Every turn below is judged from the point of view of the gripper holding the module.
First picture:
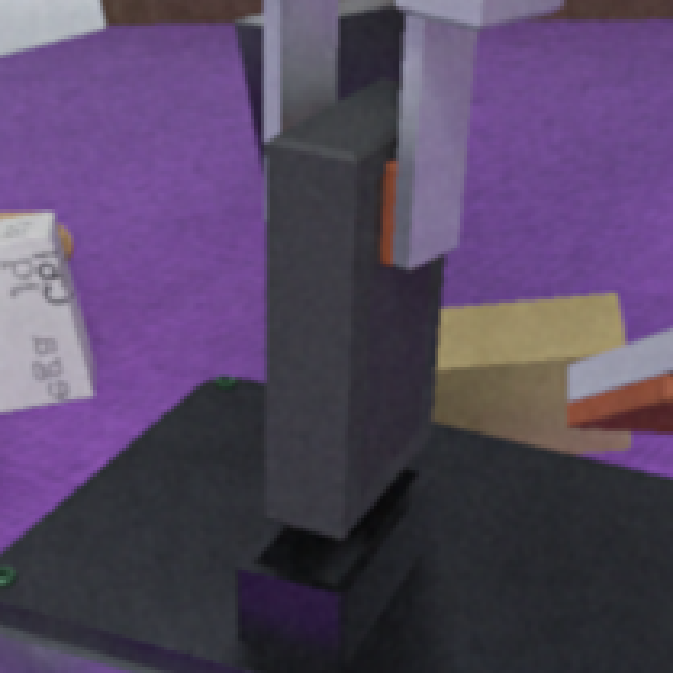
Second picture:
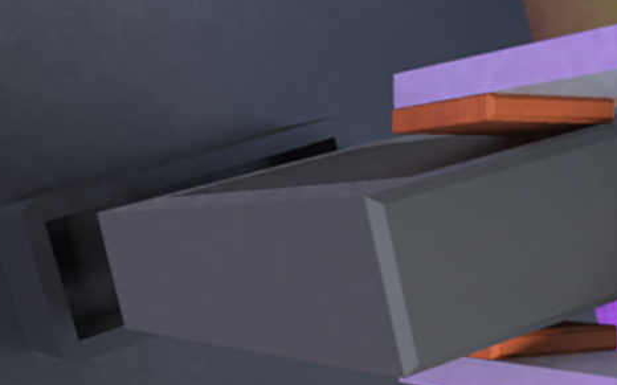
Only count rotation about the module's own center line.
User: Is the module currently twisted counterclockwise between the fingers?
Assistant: yes
